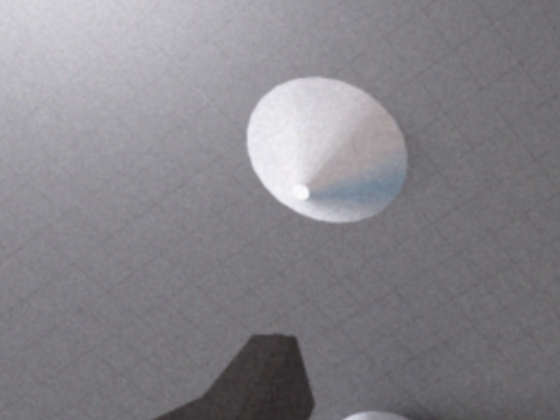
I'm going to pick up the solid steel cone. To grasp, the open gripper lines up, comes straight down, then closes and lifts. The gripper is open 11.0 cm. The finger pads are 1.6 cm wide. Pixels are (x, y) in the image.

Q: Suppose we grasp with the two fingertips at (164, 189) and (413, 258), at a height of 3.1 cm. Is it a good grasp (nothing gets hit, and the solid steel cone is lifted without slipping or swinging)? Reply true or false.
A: false
